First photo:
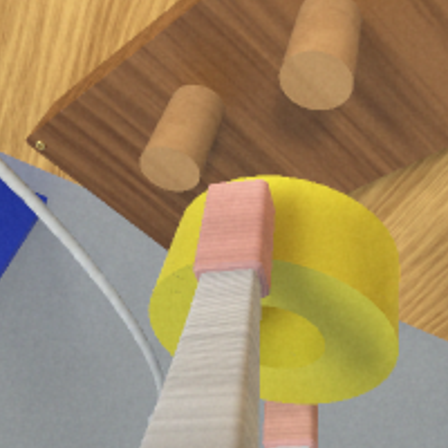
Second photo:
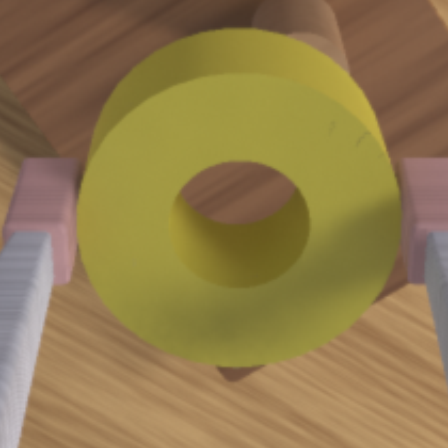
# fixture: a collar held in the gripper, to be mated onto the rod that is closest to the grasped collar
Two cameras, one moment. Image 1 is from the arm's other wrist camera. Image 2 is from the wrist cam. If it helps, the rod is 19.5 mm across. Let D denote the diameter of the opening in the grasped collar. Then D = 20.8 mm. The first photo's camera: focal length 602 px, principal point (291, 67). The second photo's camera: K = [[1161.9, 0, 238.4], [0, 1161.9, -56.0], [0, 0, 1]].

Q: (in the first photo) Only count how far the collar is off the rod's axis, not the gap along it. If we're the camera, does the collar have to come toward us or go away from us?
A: toward us

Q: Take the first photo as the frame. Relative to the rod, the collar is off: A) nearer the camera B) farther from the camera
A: B

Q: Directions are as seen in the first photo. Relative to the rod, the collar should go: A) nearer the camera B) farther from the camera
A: A
